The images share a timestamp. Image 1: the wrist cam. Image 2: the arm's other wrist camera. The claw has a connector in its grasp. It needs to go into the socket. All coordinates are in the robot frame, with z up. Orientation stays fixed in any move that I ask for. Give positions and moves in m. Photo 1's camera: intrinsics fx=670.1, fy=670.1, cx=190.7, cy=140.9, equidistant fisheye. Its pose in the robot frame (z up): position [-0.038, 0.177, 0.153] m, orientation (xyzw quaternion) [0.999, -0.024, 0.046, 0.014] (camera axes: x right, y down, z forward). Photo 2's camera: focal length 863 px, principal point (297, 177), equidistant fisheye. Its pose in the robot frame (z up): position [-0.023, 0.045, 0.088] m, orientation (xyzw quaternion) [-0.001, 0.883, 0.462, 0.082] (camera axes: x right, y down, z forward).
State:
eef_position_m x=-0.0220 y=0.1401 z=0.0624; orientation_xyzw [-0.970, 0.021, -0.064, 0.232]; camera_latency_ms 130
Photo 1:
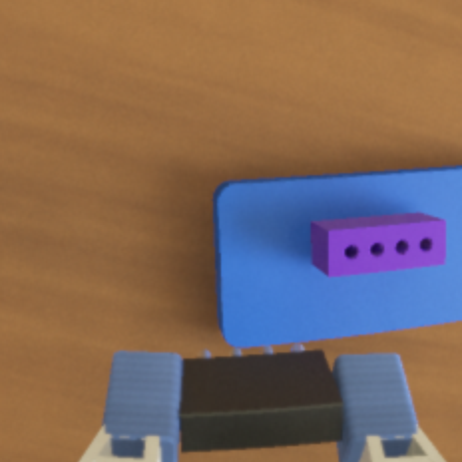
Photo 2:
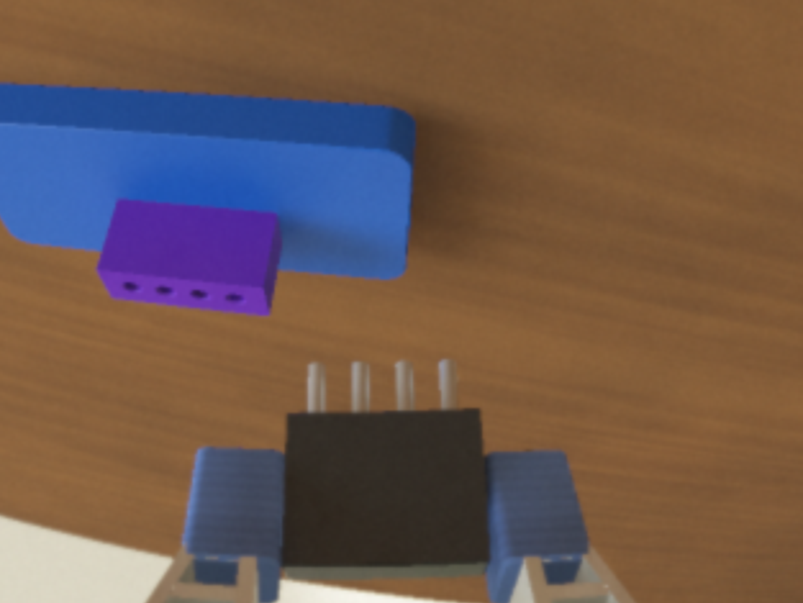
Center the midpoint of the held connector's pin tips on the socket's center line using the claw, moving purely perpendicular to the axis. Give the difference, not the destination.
x=0.0292 y=0.0127 z=0.0000

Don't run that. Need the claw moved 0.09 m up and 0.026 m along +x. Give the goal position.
x=0.0040 y=0.1401 z=0.1524
